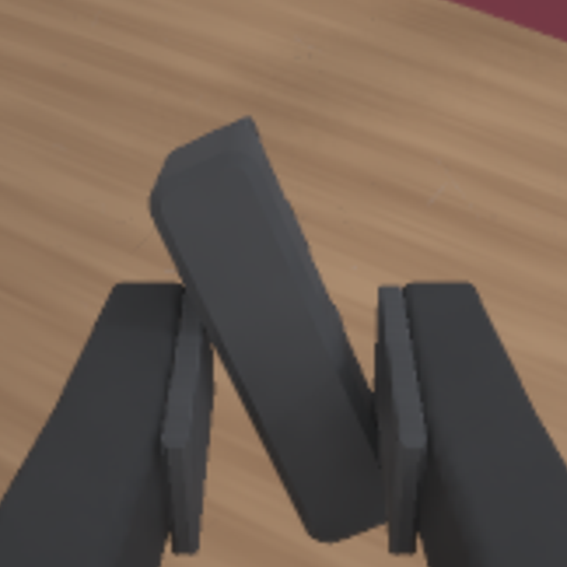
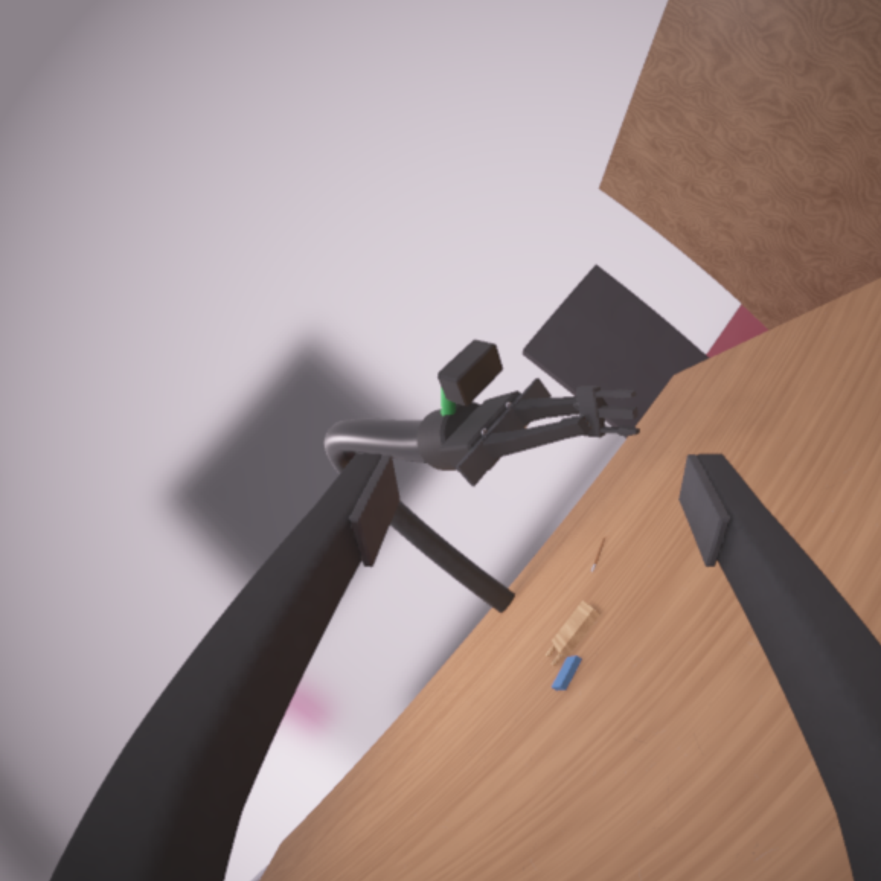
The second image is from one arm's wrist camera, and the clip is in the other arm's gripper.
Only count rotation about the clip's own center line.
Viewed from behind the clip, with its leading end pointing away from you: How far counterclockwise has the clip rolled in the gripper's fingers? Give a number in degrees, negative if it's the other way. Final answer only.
23
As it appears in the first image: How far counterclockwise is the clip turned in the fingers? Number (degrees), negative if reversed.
23
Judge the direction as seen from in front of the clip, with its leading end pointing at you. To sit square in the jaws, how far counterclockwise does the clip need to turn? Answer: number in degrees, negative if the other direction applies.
23
